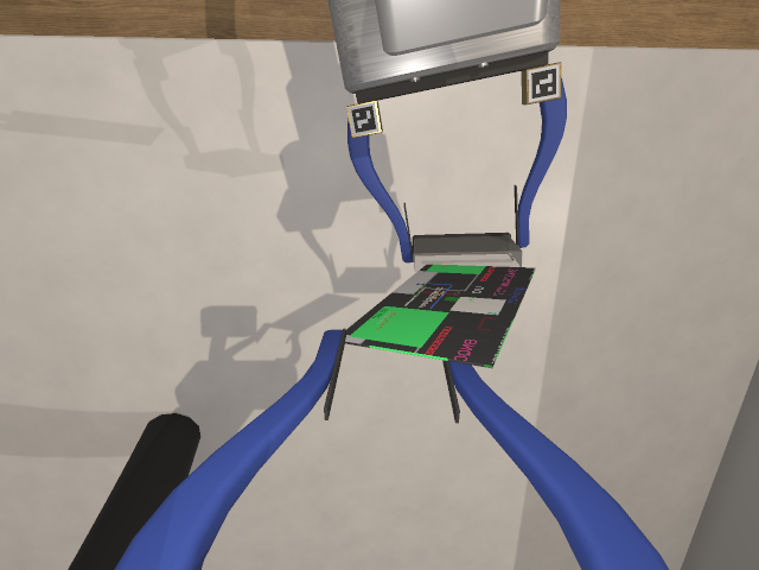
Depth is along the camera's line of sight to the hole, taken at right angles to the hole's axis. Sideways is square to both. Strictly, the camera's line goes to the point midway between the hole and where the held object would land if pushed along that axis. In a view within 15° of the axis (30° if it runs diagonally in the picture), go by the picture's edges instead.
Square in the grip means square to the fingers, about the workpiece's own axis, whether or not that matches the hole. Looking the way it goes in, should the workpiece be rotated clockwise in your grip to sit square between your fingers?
Yes
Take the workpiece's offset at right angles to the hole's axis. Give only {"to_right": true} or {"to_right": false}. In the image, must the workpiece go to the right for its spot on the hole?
{"to_right": false}
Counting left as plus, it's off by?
-4.2 mm
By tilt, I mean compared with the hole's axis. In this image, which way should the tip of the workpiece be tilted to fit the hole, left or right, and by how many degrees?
Left, 21 degrees
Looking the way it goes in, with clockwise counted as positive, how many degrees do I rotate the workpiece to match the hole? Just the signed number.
+4
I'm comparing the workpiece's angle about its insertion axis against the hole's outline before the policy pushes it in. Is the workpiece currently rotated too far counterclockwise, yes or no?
Yes.
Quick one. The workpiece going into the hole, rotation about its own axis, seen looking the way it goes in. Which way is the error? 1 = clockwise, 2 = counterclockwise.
2
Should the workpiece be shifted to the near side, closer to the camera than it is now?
No
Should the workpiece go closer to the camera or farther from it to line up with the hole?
Farther
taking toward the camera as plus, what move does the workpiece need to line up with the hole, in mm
-9.9 mm
